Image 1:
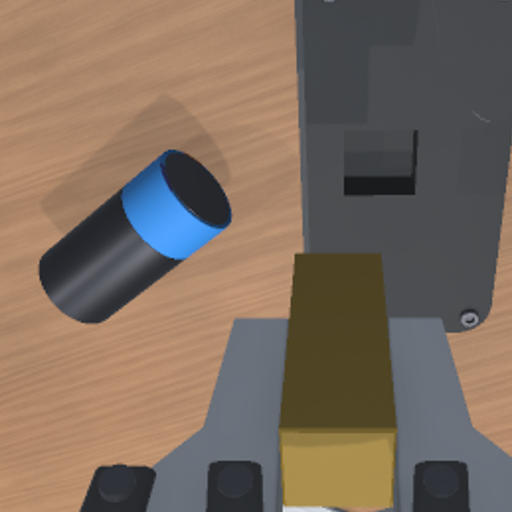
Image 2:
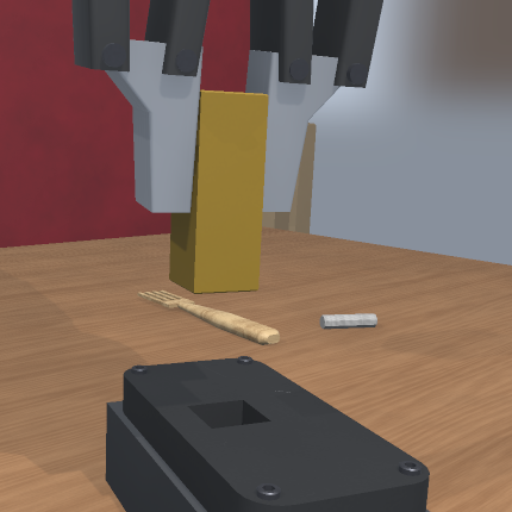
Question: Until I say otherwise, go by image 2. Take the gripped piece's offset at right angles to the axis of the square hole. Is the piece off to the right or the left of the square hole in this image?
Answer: The left
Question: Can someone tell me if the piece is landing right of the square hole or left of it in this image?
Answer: It's landing left of it.
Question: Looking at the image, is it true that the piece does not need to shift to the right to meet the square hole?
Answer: No
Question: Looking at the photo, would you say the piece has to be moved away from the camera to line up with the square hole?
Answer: Yes
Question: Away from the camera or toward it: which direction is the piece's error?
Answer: Toward the camera.
